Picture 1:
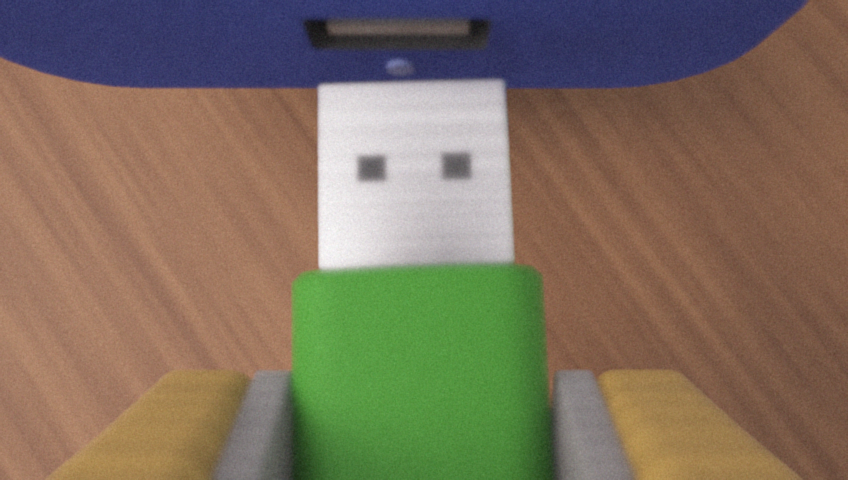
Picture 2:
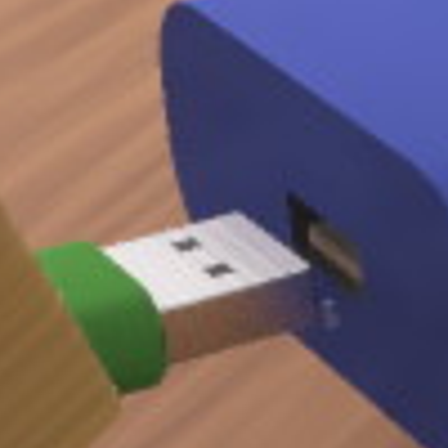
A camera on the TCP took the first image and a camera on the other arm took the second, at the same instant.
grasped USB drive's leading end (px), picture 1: (412, 92)
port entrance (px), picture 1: (397, 35)
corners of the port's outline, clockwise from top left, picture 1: (299, 18), (492, 18), (485, 49), (312, 49)
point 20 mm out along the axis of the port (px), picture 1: (396, 333)
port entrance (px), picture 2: (325, 247)
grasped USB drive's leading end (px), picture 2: (278, 266)
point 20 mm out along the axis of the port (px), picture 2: (64, 321)
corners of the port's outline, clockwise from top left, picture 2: (285, 188), (359, 245), (365, 308), (292, 249)
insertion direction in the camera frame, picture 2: [0.91, -0.24, 0.32]
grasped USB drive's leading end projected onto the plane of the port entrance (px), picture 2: (330, 251)
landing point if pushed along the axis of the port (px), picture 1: (412, 34)
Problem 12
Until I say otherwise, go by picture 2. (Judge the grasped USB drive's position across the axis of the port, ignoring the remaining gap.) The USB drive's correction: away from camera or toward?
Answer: Away from the camera.
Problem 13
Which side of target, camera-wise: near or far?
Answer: Near.
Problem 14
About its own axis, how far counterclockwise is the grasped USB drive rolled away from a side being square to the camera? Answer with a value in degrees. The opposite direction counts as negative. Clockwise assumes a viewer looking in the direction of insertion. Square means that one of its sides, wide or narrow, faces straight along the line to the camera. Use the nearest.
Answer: -26
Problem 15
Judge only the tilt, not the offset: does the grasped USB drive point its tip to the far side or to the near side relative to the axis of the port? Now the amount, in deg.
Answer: 2° to the far side
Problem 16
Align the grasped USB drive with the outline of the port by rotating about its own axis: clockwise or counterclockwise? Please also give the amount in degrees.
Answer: 0°
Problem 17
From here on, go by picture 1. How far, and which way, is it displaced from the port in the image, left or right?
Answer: 1 mm right
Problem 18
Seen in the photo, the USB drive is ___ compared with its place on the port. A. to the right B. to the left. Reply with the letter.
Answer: A
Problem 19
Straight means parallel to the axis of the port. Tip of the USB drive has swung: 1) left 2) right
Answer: 1
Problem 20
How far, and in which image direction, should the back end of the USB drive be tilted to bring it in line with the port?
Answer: 2° to the left
